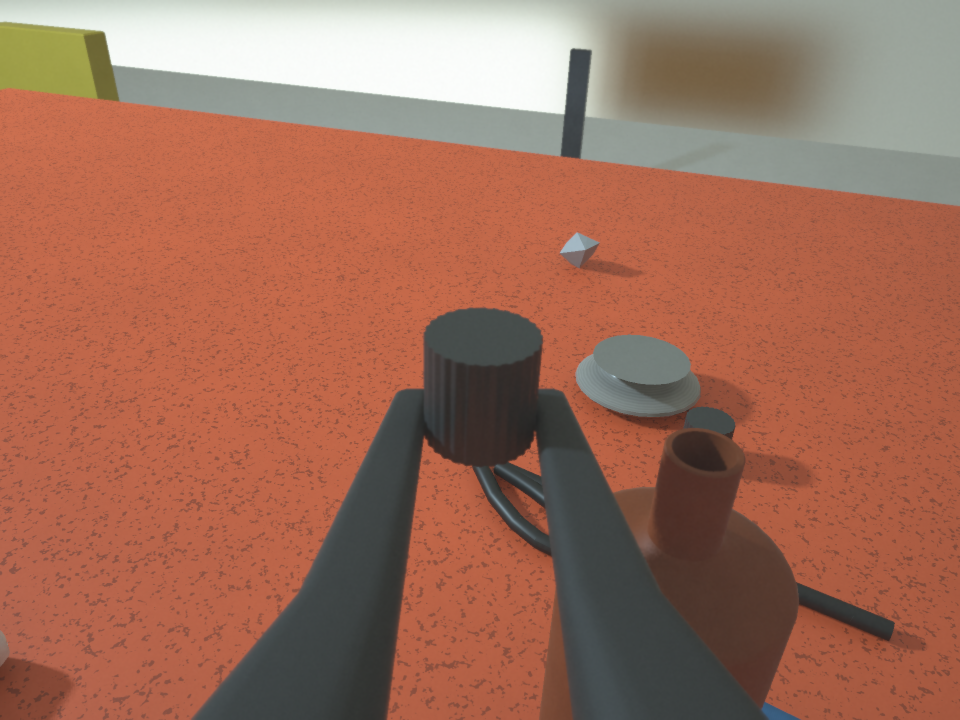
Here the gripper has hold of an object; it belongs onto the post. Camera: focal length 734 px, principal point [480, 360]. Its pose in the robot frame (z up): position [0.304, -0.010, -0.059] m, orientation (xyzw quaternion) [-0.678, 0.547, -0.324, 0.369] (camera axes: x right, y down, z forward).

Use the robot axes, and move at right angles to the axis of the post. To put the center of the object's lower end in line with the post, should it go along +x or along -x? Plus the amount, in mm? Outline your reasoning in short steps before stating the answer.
Move right ≈ 37.3 mm, along [-0.02, -1.00, 0.00]
Move farther from the camera ≈ 9.0 mm, along [1.00, -0.02, 0.00]
x: 37.3 × -0.02 + 9.0 × 1.0 = 8.3 mm
Answer: +x, 8.3 mm
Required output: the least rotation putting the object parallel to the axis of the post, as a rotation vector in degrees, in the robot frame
[0, 0, 0]
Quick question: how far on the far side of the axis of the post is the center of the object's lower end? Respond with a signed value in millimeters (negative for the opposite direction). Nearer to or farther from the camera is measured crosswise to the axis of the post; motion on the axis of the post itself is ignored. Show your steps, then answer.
Lower end at [479, 431], post at [704, 450]
Gap along the axis ≈ 3.3 mm
Pushed straight on, it lands at [478, 447]
Its miss has a component of 32.6 px closer to the camera
Scale that way ≈ 3.6 px/mm
Offset = 32.6 / 3.6 = 9.1 mm
Answer: -9.1
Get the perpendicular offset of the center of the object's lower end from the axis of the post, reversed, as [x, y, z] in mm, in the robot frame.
[8.1, -37.5, 0.0]
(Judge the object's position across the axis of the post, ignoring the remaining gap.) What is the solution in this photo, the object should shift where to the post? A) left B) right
B
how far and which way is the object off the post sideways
37.3 mm left
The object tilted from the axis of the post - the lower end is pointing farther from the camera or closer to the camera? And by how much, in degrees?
0°
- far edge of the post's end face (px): [703, 427]
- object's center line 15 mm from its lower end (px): [482, 353]
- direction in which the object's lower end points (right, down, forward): [-0.03, 0.85, 0.52]
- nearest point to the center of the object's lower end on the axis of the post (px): [708, 435]
